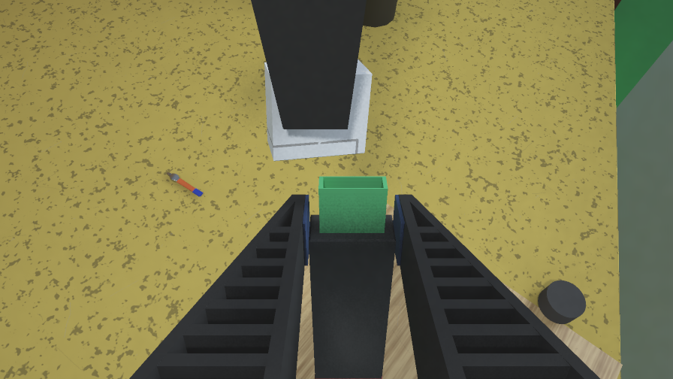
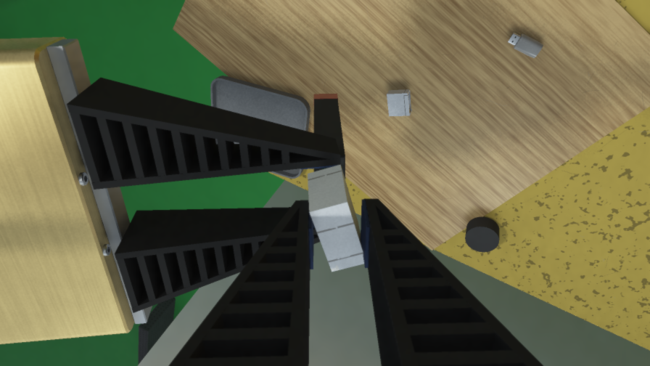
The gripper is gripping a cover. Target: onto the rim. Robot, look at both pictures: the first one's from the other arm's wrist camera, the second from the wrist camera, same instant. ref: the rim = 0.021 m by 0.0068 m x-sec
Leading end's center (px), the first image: [315, 147]
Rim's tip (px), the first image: [352, 182]
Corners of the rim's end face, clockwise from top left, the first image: [319, 176], [385, 176], [387, 188], [318, 188]
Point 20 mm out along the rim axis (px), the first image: [354, 124]
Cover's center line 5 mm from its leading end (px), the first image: [315, 132]
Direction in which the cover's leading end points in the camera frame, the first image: [-0.05, 0.83, 0.55]
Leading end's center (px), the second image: [333, 198]
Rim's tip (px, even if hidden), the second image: [330, 206]
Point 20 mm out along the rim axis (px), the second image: [332, 235]
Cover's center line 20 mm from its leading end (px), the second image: [338, 231]
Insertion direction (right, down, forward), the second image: [-0.02, -0.49, 0.87]
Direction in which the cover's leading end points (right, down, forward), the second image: [-0.06, -0.53, 0.85]
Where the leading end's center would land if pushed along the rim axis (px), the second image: [332, 182]
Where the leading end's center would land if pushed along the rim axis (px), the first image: [316, 180]

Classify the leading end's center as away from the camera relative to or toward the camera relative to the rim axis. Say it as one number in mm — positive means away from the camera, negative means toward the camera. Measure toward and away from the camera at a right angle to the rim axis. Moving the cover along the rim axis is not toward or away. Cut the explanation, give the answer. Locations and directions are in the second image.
-11.2

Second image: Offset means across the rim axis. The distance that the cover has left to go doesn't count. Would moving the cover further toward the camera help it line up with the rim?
No

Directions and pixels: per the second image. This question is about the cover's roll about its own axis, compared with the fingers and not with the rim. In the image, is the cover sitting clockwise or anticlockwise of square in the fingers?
anticlockwise

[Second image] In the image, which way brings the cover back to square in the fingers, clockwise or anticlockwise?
clockwise

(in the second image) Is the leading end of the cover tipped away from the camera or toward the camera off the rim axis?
Toward

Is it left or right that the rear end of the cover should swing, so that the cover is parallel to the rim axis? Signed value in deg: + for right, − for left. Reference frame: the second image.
-2

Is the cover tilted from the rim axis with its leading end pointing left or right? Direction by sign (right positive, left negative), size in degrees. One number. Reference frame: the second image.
-2

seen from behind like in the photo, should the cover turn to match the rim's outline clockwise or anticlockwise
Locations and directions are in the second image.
clockwise

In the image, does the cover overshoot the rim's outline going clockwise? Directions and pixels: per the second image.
No.

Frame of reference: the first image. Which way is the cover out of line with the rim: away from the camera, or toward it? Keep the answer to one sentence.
It is out of line away from the camera.

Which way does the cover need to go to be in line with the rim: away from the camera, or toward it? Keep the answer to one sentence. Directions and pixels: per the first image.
It needs to go toward the camera.
